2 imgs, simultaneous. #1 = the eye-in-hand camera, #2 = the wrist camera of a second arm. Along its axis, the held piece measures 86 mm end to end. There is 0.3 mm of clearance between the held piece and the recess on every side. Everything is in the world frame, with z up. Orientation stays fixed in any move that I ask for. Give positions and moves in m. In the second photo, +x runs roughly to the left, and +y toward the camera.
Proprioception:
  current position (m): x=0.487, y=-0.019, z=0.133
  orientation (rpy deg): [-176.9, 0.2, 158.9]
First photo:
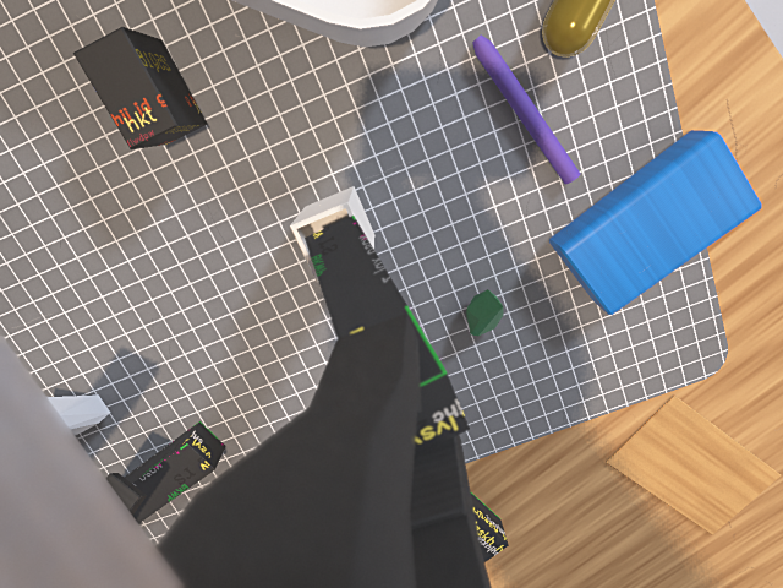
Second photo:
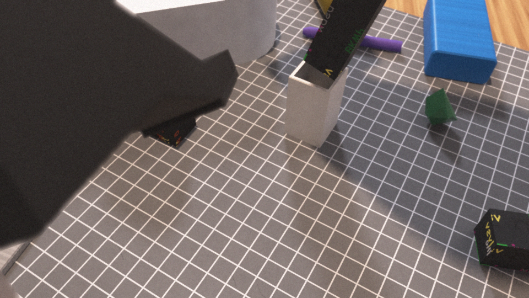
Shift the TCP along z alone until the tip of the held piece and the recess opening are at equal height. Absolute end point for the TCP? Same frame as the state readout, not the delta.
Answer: x=0.487, y=-0.019, z=0.128
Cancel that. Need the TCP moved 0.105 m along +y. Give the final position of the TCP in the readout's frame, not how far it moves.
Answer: x=0.487, y=0.086, z=0.133
